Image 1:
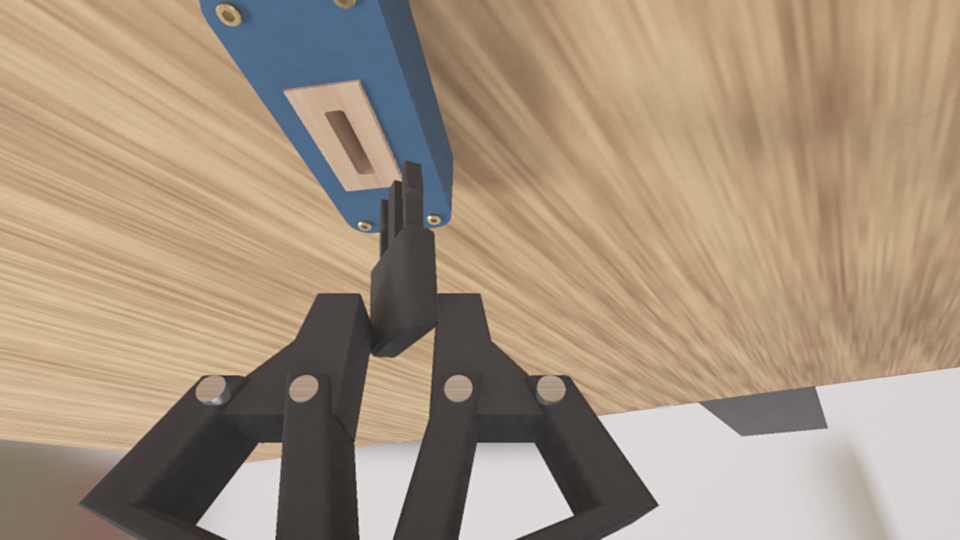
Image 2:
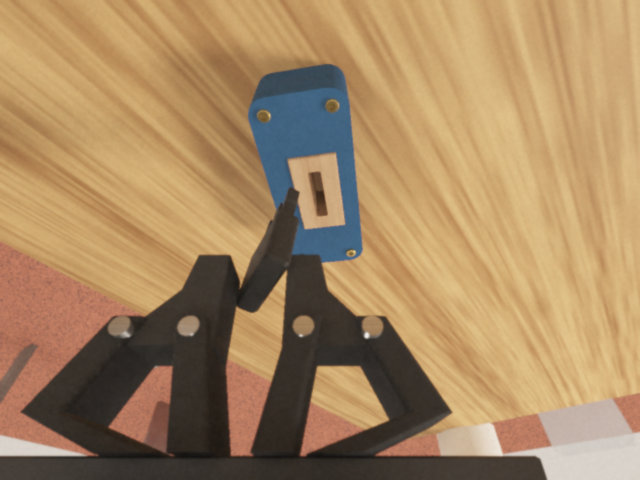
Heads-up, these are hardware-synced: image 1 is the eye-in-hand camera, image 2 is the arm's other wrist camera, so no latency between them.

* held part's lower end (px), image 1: [399, 184]
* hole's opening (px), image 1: [351, 145]
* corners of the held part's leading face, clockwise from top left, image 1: [405, 159], [422, 164], [394, 206], [379, 203]
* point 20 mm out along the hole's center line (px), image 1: [339, 210]
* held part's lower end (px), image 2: [283, 208]
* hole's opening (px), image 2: [318, 195]
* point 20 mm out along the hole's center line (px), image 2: [318, 230]
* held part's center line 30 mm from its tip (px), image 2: [266, 265]
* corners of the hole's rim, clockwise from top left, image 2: [307, 172], [320, 171], [328, 215], [316, 216]
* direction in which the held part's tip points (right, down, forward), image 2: [0.08, -0.63, 0.78]
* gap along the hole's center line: 10.7 mm
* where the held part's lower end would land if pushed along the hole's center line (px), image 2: [285, 190]
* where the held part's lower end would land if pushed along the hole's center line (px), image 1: [403, 151]
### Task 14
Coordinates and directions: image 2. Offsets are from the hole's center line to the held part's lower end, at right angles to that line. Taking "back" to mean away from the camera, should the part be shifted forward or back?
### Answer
back
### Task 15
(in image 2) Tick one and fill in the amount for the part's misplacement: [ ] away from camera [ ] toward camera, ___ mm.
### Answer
Toward camera, 1.1 mm
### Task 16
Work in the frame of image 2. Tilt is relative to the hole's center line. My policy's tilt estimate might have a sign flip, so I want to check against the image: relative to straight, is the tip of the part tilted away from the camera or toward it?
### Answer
The tip is tilted away from the camera.
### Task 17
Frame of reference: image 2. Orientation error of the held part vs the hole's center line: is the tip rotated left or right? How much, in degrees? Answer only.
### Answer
right, 5 deg
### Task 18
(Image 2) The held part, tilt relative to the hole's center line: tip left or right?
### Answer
right
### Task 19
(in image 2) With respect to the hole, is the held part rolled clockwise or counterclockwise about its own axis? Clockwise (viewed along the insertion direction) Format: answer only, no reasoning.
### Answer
clockwise
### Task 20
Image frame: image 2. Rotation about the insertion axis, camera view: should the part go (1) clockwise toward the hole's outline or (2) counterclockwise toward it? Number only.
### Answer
2
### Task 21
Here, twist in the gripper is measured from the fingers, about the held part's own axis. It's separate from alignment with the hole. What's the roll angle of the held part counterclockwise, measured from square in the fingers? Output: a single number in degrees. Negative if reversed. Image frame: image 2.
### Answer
-29
